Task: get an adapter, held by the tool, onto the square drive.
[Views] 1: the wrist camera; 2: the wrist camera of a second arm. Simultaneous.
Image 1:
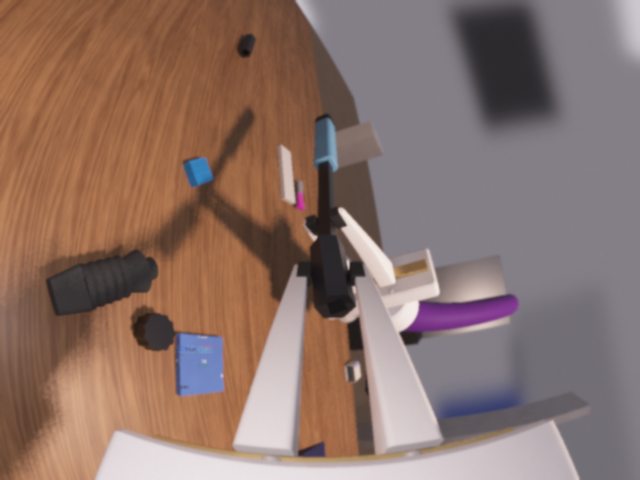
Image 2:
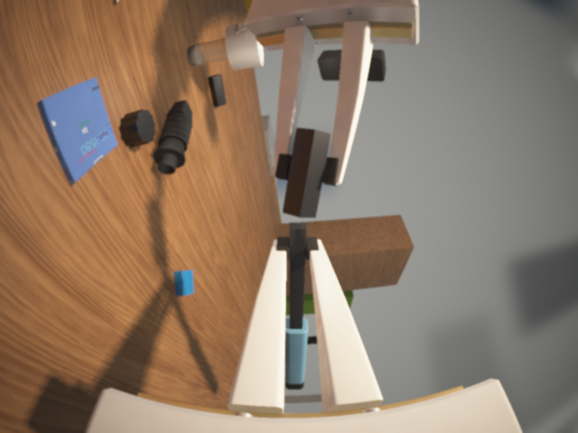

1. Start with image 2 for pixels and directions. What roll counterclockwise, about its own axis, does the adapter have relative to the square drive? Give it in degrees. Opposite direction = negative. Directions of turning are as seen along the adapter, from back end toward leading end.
-0.1

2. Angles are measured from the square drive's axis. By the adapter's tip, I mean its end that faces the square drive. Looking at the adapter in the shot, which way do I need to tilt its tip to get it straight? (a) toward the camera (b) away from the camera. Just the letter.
b

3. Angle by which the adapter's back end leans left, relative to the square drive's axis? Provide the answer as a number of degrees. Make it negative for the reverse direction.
-9.0
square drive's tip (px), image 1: (326, 239)
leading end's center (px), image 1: (326, 246)
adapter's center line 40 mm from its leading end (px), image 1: (334, 297)
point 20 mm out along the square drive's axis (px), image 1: (327, 265)
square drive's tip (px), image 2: (297, 225)
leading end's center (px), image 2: (298, 213)
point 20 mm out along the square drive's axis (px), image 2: (298, 191)
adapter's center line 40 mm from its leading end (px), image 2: (310, 143)
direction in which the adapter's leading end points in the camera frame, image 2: [-0.16, 0.96, 0.21]
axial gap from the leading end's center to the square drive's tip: 6.8 mm
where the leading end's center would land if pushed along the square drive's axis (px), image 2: (298, 224)
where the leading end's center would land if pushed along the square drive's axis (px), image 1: (326, 238)
